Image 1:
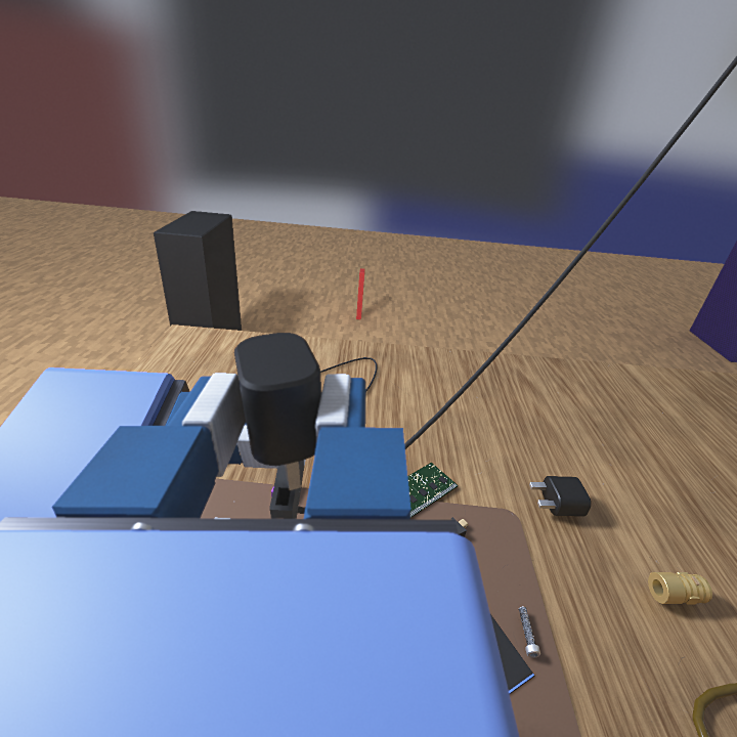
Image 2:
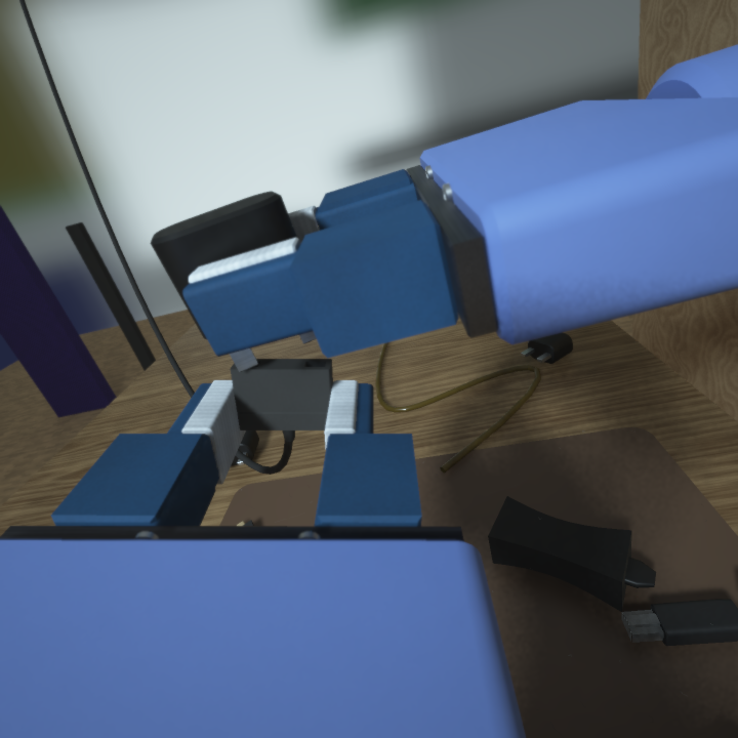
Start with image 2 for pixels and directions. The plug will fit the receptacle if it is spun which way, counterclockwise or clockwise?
clockwise
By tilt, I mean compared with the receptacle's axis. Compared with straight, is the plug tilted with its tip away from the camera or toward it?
It's tilted with its tip away from the camera.
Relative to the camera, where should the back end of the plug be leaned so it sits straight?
Away from the camera
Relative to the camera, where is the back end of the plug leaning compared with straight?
Toward the camera
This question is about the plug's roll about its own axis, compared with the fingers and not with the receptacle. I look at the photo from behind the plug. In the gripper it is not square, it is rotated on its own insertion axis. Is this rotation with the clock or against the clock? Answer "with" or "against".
against
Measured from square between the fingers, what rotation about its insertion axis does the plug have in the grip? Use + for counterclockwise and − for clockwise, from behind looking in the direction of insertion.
21°
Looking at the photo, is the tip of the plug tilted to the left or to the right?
To the right.
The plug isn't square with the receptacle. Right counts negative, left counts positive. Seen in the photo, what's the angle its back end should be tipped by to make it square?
-17°
